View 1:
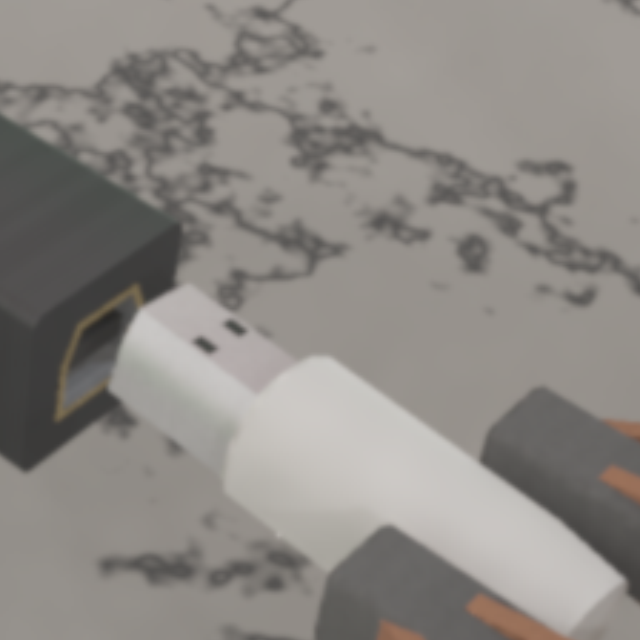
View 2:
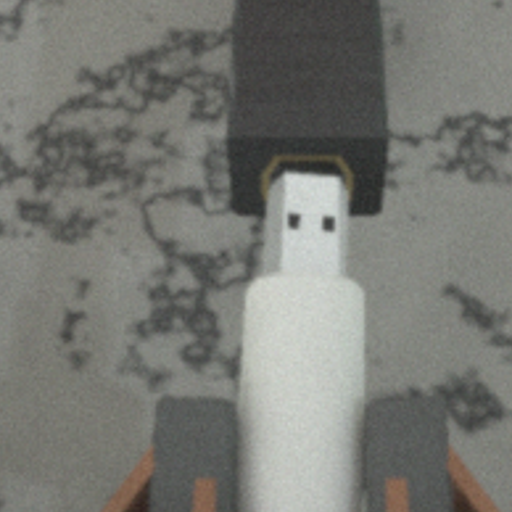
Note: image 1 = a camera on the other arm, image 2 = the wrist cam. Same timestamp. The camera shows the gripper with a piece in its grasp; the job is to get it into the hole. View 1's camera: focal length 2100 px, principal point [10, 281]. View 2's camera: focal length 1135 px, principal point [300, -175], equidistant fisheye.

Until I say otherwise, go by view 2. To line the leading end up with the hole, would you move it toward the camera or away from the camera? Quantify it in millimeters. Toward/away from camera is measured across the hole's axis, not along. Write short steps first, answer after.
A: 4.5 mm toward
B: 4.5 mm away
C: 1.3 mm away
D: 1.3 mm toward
View 2: leading end at [308, 190], hole at [307, 179]
View 1: leading end at [151, 331], hole at [102, 348]
Let g be the gap along the axis, d the offset away from view 2's camera, and s the offset to the right in view 2
s ≈ 0.1 mm
In view 2 it looks 1.2 mm out along the axis: 0.84 g + 0.54 d = 1.2
In view 1 it looks -3.0 mm across the axis (down is positive): 0.65 d - 0.76 s = -3.0
Solving: g = 4.3 mm, d = -4.5 mm
Final answer: B

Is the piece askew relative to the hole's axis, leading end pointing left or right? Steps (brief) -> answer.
Leading end at [308, 190]
30 mm back along its center line: [299, 464]
If it were straight, that would be at [309, 460]
The difference has a component of 9.7 px left
At about 10.98 px/mm, that's 9.7 / 10.98 = 0.9 mm
Its tail end leans asin(0.9 / 30) = 2° that way, so its leading end points right
Final answer: Right

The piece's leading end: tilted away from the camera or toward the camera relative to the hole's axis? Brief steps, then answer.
Leading end at [308, 190]
30 mm back along its center line: [299, 464]
If it were straight, that would be at [309, 460]
The difference has a component of 5.4 px away from the camera
At about 3.23 px/mm, that's 5.4 / 3.23 = 1.7 mm
Its tail end leans asin(1.7 / 30) = 3° that way, so its leading end points toward the camera
Final answer: Toward

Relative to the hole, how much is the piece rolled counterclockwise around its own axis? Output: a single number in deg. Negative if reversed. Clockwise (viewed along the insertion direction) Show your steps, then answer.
Across its leading end, its midline runs from [270, 186] to [345, 193]
Matched to the hole, that would run from [269, 189] to [346, 190]
So it's rolled about 7° clockwise
Final answer: -7
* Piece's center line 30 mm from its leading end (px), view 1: [473, 571]
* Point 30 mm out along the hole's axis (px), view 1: [421, 559]
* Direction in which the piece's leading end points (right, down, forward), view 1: [-0.71, -0.53, 0.46]
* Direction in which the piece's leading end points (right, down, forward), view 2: [0.03, -0.68, 0.73]
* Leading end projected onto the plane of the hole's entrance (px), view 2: [307, 156]
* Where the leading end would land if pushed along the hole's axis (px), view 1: [108, 303]

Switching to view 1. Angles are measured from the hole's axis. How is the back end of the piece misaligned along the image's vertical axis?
Tilted down

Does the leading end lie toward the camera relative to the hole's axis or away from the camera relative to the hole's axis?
Toward
